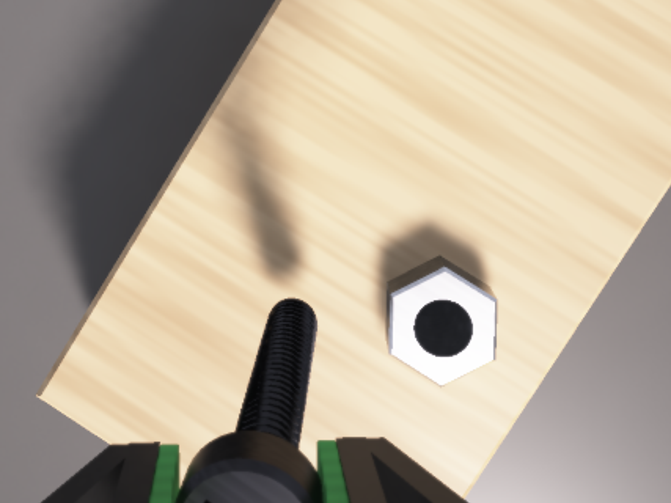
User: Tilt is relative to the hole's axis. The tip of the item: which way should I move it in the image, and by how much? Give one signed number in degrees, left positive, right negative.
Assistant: 3°
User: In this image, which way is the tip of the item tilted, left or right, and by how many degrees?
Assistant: Right, 3 degrees
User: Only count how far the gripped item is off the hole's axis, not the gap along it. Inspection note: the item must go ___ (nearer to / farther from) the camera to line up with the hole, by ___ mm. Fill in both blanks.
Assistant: Farther from, 2.7 mm
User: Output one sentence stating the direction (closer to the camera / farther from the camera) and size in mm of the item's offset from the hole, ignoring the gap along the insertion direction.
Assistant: The item is 2.7 mm closer to the camera.
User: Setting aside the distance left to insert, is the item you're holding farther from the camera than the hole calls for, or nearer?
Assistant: Nearer
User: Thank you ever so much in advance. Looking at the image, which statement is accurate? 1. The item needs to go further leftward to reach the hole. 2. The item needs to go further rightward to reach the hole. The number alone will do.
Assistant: 2
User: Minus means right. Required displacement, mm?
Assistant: -17.4 mm
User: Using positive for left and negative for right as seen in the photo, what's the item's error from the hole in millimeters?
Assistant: +17.4 mm
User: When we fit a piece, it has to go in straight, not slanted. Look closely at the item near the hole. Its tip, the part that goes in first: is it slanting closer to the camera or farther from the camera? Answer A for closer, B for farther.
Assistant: A
